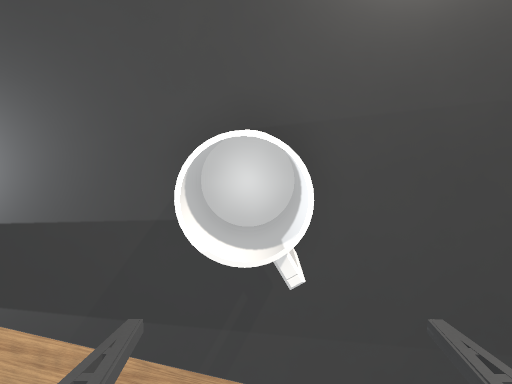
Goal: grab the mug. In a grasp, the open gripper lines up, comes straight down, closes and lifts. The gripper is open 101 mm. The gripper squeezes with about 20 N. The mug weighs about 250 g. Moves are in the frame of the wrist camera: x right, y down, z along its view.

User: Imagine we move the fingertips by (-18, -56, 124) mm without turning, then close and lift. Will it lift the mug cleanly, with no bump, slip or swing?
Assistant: Yes

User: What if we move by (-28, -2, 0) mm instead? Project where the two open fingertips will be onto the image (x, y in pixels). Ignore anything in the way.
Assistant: (65, 319) and (348, 320)

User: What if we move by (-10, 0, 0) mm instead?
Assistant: (114, 324) and (397, 325)
